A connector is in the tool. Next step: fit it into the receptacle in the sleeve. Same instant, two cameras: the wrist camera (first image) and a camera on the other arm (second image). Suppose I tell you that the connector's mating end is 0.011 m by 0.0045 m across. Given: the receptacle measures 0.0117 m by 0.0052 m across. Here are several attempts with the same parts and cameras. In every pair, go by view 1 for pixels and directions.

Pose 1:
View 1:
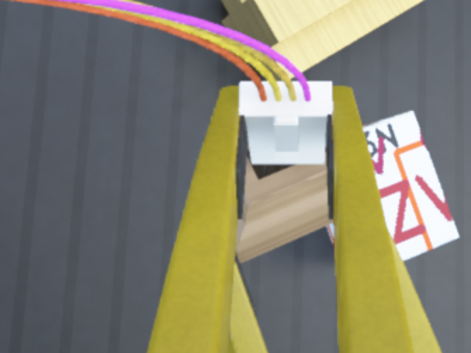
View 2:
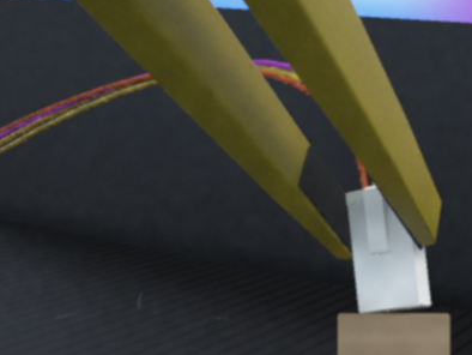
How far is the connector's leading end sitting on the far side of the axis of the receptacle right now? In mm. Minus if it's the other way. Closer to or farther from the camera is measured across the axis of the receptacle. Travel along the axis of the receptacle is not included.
-0.2
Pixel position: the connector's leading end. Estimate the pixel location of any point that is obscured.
(288, 150)
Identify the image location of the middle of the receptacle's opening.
(285, 150)
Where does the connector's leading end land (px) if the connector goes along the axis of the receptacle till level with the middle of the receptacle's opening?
(287, 152)

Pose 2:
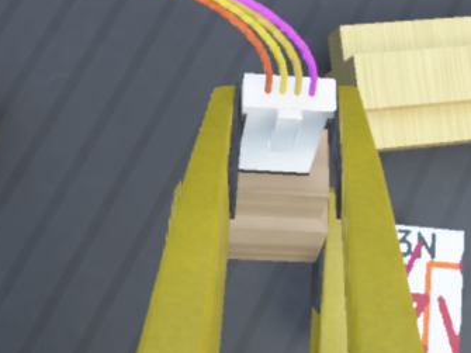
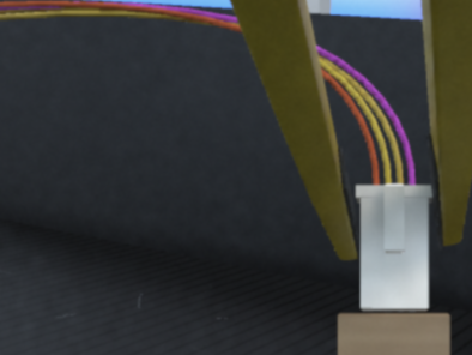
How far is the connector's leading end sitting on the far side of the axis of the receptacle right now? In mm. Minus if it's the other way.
-0.3
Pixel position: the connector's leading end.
(271, 157)
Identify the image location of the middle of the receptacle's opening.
(271, 158)
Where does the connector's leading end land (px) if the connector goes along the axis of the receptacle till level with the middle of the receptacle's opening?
(271, 159)

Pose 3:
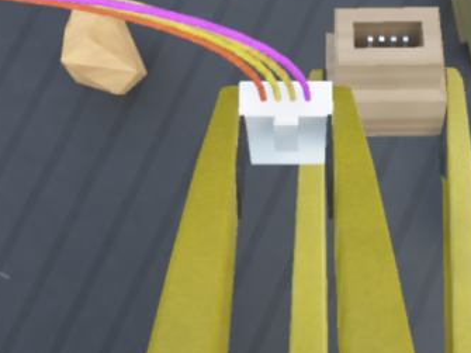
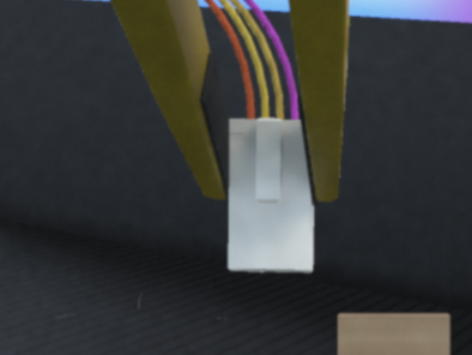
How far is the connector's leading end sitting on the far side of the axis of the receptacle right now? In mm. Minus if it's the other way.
-23.9
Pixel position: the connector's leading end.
(288, 150)
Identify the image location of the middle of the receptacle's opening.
(388, 34)
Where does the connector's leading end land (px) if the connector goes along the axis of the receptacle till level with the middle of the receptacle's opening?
(289, 163)

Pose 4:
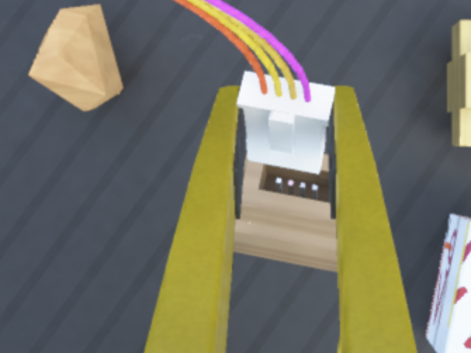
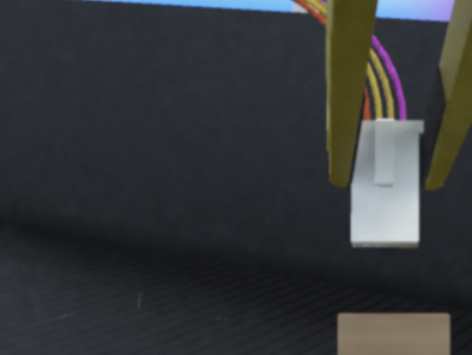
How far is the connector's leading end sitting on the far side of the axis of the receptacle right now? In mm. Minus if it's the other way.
0.3
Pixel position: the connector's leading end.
(286, 154)
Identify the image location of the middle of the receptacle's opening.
(296, 180)
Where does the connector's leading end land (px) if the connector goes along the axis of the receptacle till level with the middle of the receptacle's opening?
(287, 179)

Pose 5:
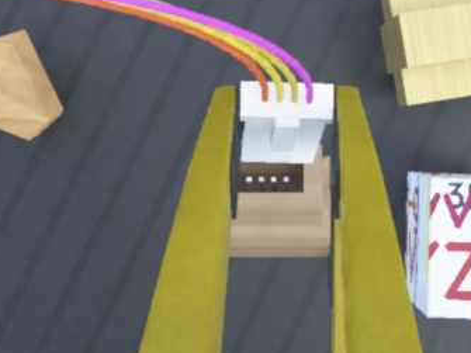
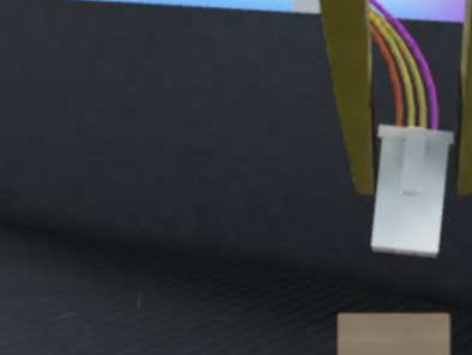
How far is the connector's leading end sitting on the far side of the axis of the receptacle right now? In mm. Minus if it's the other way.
0.9
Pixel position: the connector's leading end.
(276, 148)
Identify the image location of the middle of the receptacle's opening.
(267, 176)
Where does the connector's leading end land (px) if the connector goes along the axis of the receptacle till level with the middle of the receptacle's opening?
(277, 170)
